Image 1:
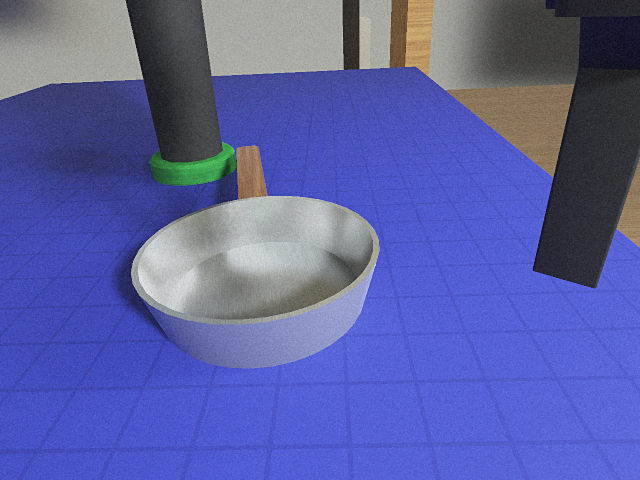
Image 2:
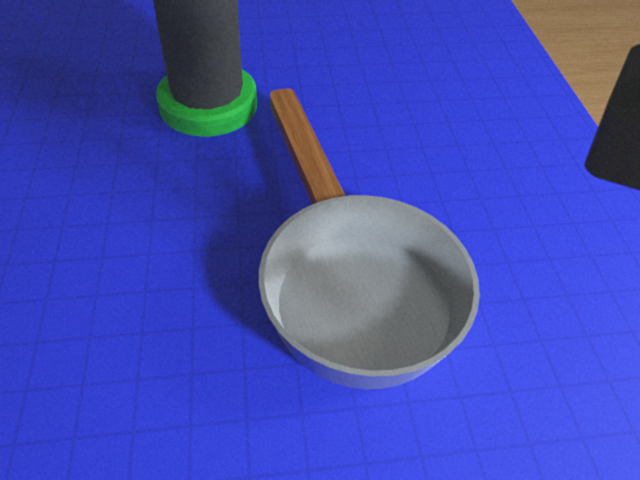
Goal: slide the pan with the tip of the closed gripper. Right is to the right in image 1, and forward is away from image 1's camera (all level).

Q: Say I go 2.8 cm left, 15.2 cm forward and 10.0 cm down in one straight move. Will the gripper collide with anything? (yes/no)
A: yes
